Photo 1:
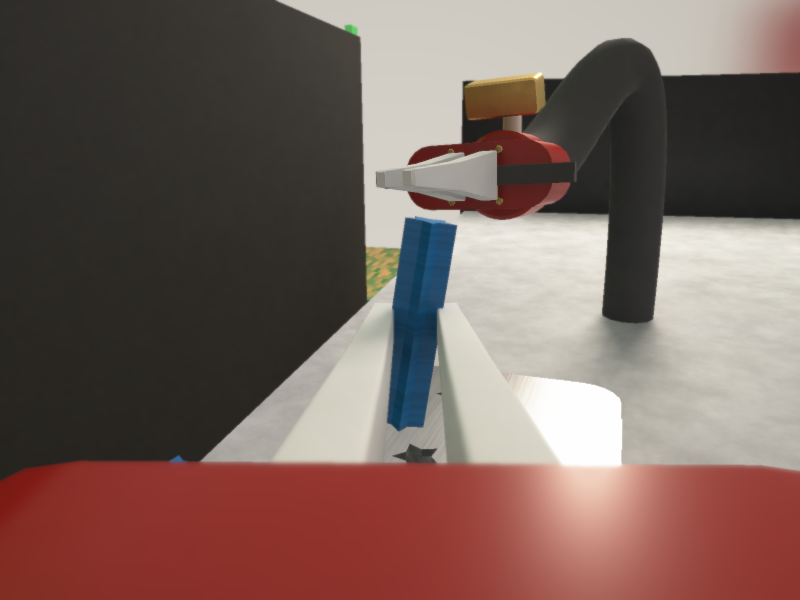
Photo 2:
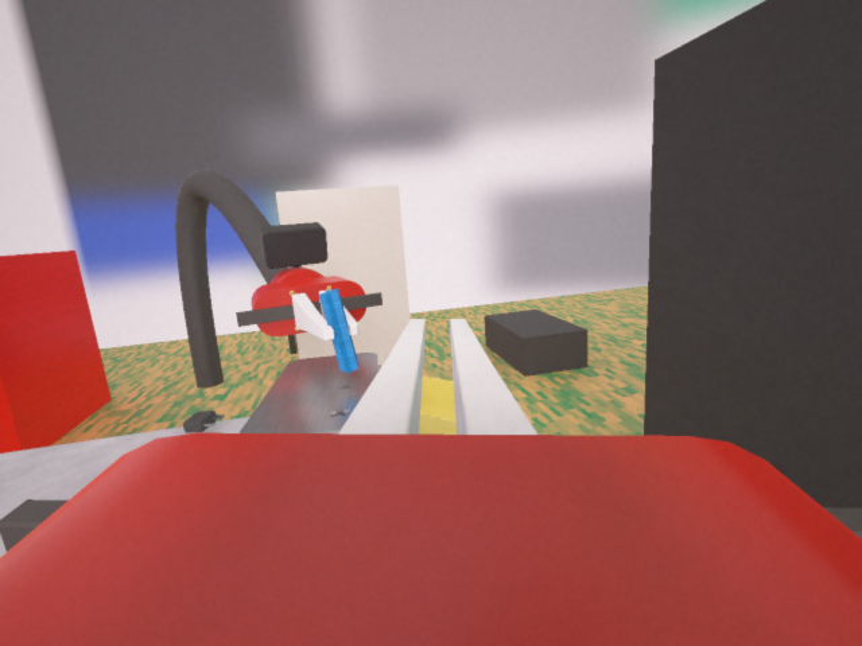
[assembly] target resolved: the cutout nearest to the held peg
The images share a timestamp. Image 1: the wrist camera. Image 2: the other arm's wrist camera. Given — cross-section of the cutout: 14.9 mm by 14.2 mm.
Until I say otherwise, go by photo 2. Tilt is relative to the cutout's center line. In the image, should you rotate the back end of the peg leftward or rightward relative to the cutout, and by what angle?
Rightward, 8°
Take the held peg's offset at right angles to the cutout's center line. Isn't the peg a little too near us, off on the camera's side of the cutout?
No
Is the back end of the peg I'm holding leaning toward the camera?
Yes.
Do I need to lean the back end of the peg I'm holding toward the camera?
No.
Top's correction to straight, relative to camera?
5° away from the camera.
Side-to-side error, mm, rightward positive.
5 mm
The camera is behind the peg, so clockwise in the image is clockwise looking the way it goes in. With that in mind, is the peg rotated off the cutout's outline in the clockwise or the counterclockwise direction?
It's rotated off in the counterclockwise direction.
